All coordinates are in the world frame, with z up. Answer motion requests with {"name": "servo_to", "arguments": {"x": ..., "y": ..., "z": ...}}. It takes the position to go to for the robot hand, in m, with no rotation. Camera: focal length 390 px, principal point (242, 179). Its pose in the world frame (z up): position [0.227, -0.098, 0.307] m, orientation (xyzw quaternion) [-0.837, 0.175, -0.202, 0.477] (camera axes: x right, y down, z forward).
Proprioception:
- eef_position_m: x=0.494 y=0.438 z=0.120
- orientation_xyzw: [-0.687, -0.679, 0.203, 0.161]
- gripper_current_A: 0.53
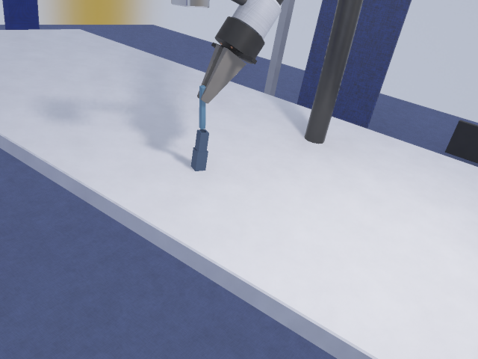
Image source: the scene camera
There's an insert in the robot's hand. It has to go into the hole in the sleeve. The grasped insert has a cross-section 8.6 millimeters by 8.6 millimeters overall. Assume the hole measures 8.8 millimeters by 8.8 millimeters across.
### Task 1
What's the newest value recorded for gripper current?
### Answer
0.53 A

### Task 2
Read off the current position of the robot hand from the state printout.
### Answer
x=0.494 y=0.438 z=0.120
